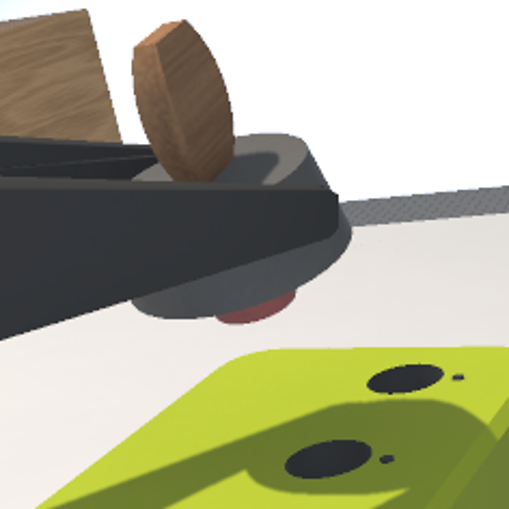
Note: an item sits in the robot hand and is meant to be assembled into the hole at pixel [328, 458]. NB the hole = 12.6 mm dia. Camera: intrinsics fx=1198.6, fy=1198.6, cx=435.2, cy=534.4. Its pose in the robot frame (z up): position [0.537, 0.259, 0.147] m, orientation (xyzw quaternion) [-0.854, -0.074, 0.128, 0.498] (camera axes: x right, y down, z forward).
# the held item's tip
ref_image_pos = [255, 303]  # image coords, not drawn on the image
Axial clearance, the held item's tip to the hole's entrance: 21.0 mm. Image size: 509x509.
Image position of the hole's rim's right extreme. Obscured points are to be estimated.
[372, 449]

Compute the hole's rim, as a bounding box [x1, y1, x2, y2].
[284, 439, 372, 478]

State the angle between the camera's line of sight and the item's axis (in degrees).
66°

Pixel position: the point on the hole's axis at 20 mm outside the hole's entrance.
[300, 323]

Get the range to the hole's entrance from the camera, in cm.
17.0 cm

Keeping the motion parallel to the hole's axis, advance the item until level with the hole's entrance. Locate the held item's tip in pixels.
[286, 439]

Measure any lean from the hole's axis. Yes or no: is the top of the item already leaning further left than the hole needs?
yes

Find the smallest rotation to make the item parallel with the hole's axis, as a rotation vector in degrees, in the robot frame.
[-10, 2, 0]

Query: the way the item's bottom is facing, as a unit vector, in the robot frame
[0.04, 0.18, -0.98]

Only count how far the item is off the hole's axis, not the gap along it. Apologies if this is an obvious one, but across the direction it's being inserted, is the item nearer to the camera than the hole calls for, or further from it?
further

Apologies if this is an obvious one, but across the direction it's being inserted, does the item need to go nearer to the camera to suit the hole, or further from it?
nearer

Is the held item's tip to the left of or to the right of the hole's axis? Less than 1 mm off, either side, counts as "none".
left

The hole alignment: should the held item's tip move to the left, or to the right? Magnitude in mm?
right, 5.3 mm

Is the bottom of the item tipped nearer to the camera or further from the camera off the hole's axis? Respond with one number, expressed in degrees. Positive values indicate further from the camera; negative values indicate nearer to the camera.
8

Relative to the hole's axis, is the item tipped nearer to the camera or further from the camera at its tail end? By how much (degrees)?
nearer, 8°

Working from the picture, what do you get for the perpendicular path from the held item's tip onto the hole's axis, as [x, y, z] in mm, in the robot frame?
[9.2, -6.9, 0.0]

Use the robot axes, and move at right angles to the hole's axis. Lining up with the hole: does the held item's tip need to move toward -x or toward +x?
+x
